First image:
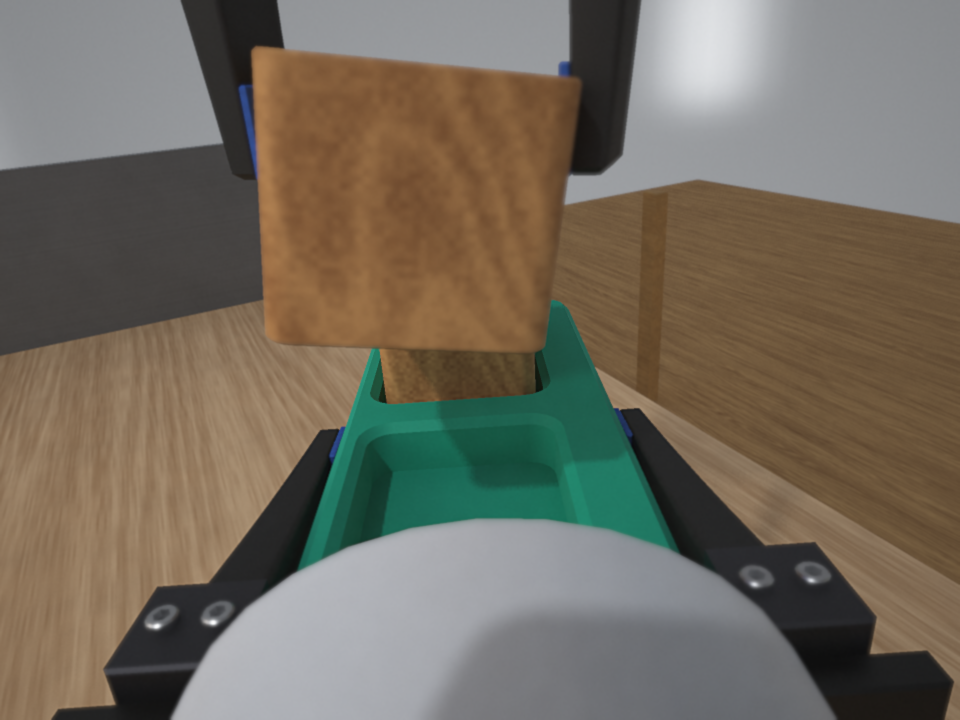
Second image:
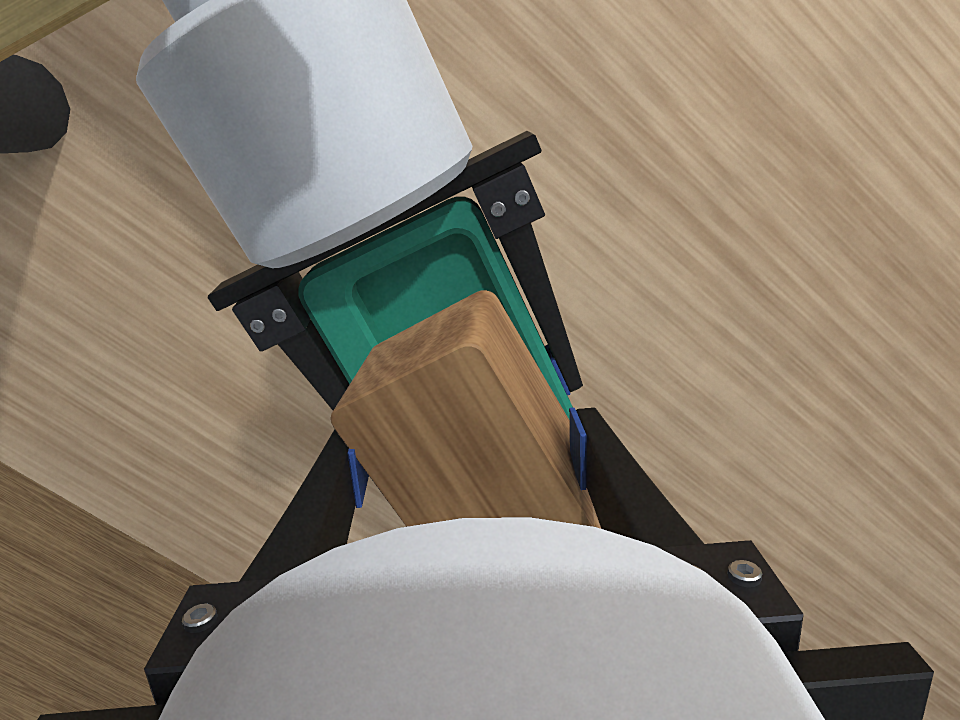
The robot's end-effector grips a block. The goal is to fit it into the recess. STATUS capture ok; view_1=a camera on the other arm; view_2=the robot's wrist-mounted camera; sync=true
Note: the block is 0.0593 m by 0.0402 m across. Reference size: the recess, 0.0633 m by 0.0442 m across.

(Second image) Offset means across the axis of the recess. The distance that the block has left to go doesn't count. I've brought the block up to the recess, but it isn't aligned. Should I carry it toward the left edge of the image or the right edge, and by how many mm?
The left edge, 9 mm

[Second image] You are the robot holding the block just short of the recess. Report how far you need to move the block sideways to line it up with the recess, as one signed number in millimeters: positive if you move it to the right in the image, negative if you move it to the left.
-9 mm

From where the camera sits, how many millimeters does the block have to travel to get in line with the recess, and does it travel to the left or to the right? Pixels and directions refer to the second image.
9 mm, to the left

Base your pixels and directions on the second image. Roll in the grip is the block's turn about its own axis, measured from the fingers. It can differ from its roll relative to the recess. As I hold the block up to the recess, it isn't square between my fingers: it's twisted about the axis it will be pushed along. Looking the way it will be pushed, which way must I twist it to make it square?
Clockwise

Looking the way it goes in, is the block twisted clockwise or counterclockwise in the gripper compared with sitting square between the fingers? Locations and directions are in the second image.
It's twisted counterclockwise in the gripper.

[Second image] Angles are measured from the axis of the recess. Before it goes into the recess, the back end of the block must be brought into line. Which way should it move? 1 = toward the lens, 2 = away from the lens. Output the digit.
1

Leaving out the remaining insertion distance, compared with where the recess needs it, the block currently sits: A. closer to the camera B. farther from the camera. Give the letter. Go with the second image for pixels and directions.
B

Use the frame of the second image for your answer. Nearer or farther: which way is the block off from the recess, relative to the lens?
Farther

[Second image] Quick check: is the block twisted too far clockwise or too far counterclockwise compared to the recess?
counterclockwise

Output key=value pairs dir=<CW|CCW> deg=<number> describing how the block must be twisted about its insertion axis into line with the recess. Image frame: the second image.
dir=CW deg=5

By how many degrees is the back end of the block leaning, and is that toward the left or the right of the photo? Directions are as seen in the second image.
8°, toward the left.

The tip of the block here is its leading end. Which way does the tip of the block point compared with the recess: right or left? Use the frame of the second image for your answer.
Right
